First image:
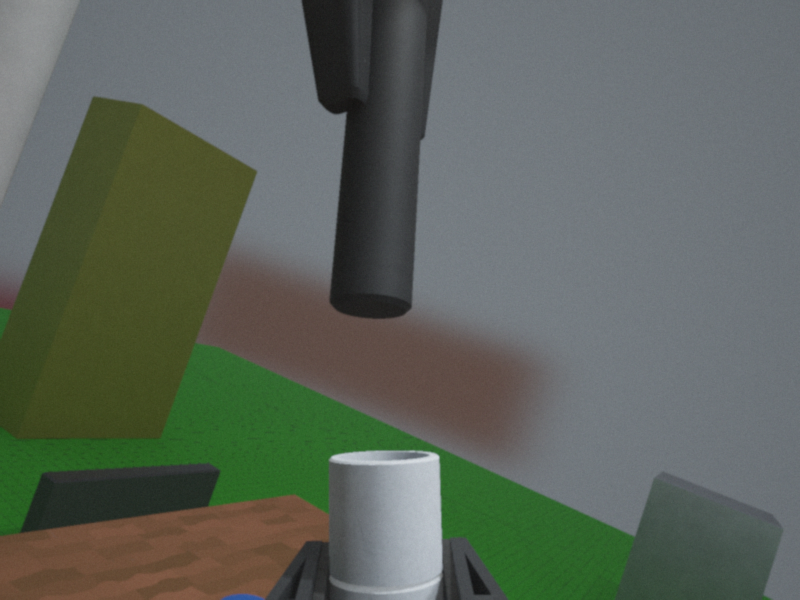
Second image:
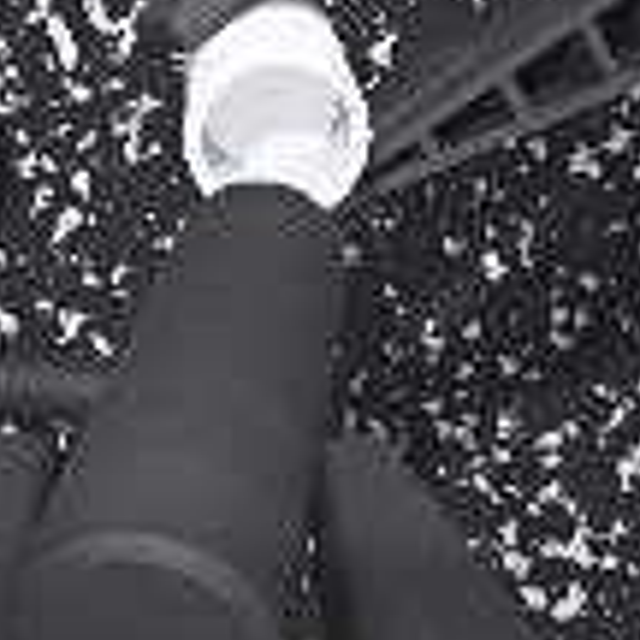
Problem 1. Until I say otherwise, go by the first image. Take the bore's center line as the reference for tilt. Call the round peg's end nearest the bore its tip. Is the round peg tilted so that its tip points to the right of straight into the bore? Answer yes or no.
no
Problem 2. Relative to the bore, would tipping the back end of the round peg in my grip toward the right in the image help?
No
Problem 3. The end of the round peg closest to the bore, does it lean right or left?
It leans left.
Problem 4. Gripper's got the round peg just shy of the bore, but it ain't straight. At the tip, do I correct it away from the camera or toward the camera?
Away
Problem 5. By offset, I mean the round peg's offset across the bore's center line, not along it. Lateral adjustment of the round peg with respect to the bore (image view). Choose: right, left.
Right
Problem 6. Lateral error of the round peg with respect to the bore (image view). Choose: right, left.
Left
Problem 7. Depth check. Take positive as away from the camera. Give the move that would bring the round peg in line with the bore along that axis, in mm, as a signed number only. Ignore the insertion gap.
-5
